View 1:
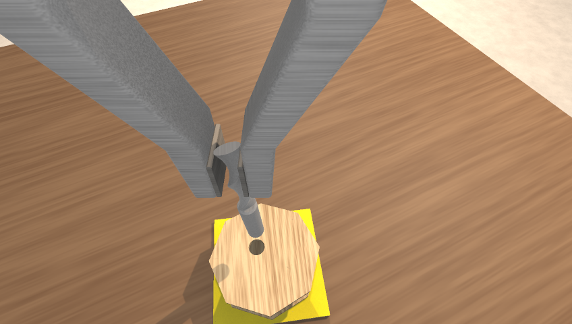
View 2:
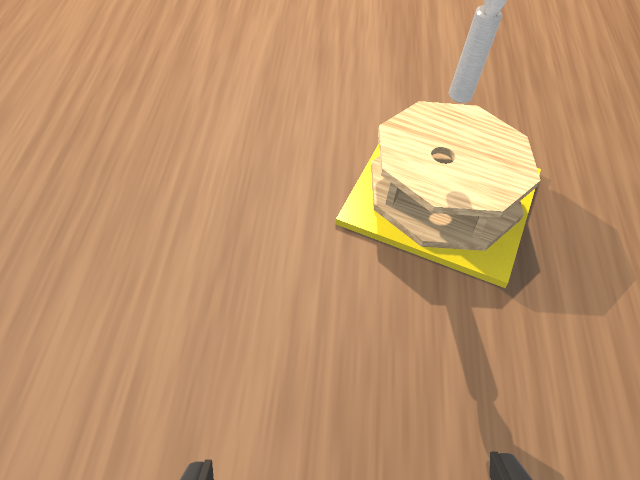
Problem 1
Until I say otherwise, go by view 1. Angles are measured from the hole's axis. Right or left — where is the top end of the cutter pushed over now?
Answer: It is pushed over to the left.
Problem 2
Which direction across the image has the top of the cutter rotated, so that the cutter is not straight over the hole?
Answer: Left
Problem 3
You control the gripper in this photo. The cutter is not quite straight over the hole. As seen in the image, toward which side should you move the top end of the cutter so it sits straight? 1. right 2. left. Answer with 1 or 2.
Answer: 1
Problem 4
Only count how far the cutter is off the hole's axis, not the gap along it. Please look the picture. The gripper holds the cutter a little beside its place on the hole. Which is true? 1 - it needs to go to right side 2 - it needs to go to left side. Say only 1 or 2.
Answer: 2
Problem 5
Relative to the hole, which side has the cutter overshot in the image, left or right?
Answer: Right
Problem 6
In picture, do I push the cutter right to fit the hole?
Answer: No
